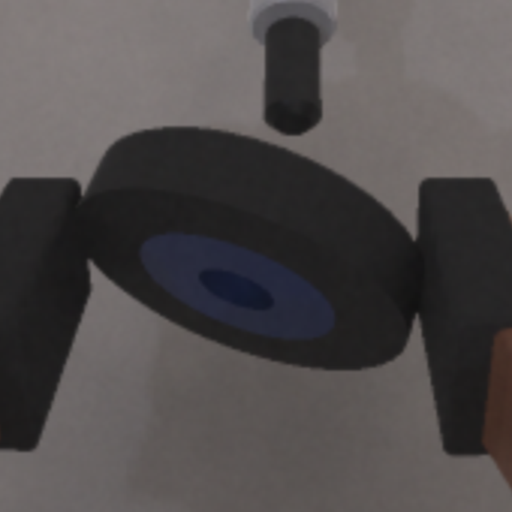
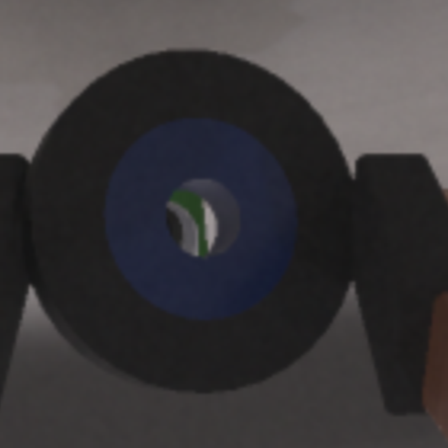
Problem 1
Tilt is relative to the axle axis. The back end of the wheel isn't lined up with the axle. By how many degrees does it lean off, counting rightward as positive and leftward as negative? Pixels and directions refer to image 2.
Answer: +19°
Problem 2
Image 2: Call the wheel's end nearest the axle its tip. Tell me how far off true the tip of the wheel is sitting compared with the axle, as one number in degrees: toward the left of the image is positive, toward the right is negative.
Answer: 19°
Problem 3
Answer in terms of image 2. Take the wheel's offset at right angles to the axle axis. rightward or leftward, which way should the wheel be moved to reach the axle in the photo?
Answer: leftward
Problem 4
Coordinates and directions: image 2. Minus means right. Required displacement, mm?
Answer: 3.9 mm
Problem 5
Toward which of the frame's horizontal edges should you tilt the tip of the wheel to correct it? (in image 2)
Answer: Toward the top edge
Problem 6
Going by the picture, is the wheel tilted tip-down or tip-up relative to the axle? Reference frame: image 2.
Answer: tip-down
